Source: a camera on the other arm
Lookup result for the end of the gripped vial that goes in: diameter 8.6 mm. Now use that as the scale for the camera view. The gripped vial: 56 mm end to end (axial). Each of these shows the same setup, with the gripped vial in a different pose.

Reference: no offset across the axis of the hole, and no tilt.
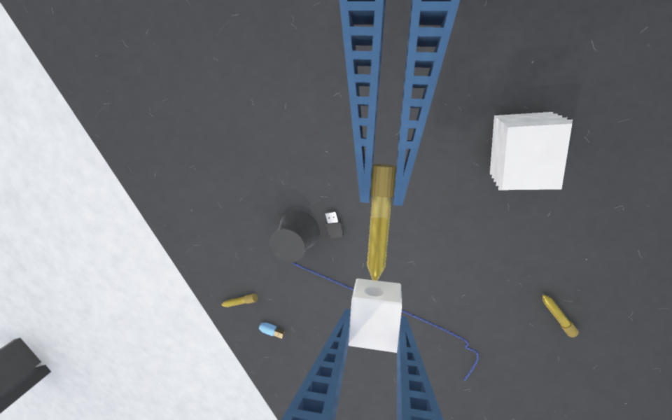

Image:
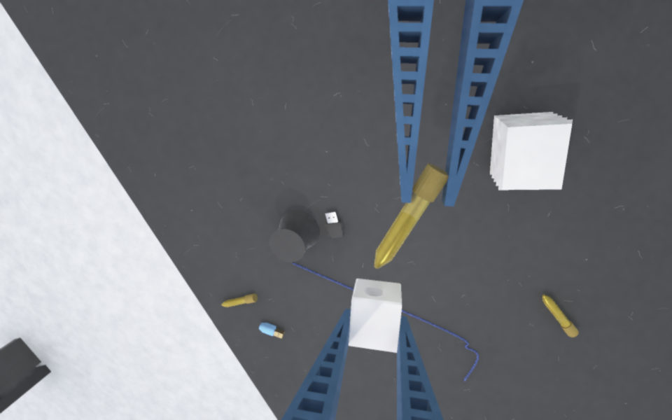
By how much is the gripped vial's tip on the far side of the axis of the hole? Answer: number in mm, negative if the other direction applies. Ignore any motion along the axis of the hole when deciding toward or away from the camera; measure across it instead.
4
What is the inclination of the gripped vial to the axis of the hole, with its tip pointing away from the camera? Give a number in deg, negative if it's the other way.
6
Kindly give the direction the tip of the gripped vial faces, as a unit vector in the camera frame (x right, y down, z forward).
[-0.44, 0.81, 0.39]

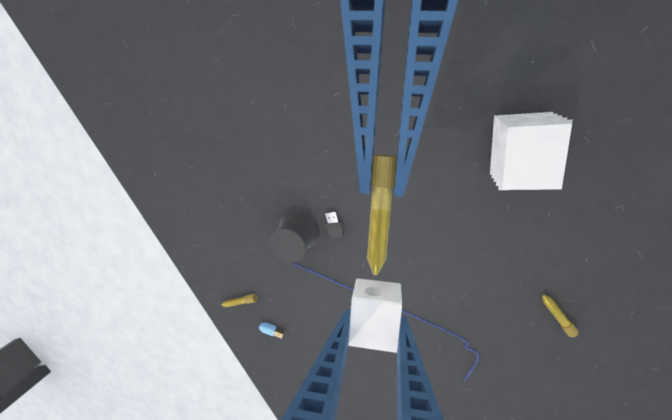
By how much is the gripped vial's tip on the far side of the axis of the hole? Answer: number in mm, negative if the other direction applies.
-3
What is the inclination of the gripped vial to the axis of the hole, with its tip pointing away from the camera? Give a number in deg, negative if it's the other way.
0
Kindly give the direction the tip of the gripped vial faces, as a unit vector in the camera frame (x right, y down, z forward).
[-0.05, 0.96, 0.26]

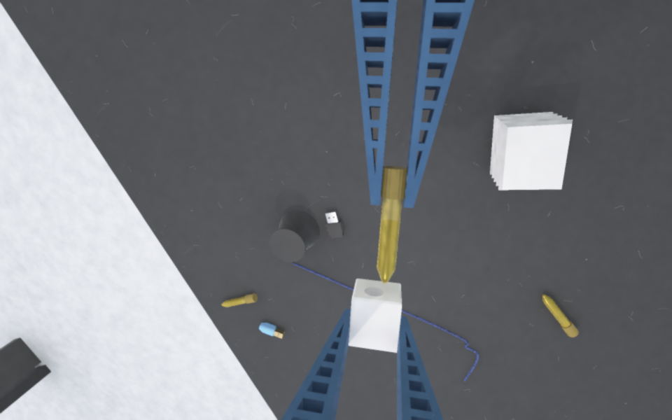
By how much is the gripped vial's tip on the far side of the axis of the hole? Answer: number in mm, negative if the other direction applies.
0
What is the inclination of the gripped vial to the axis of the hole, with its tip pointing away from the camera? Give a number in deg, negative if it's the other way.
0
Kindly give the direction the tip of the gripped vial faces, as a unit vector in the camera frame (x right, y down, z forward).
[-0.05, 0.96, 0.26]

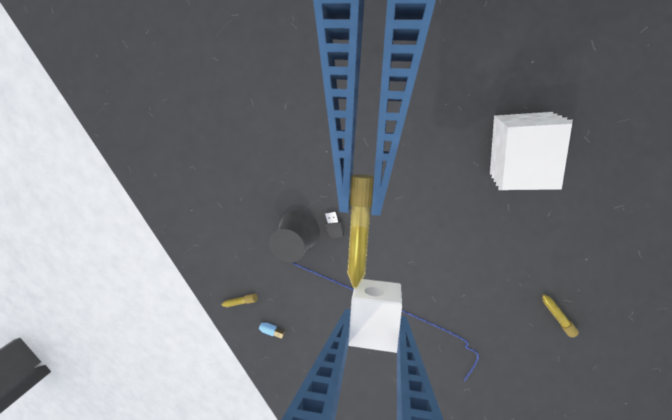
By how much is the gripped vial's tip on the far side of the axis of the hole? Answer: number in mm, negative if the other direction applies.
2
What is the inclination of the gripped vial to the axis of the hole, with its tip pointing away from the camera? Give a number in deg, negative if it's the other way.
0
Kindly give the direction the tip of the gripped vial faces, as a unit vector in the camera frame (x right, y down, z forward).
[-0.05, 0.97, 0.26]

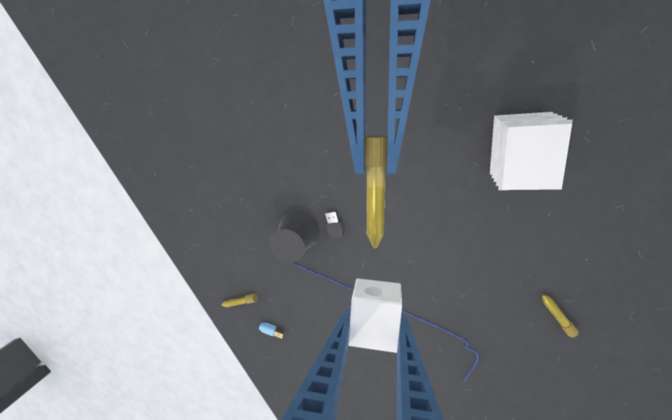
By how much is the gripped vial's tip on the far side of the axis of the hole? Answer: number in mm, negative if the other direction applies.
13
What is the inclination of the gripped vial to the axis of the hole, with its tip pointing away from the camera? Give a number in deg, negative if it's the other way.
5
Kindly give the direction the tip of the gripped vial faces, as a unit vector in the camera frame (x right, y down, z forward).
[0.03, 0.94, 0.33]

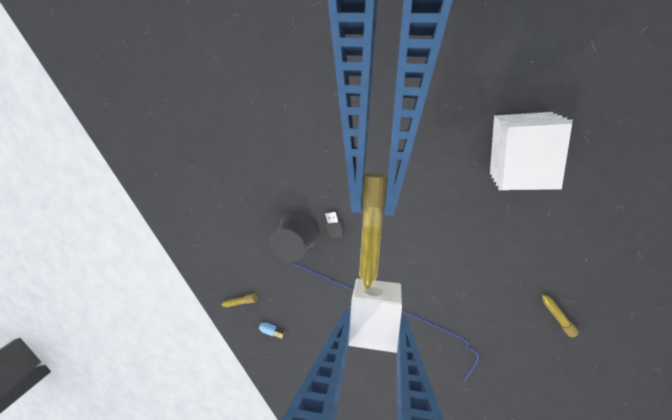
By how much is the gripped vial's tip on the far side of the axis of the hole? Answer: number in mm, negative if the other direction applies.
-2
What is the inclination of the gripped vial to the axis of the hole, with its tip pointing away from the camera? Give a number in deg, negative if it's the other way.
0
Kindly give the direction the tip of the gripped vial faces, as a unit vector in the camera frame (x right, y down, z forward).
[-0.05, 0.96, 0.26]
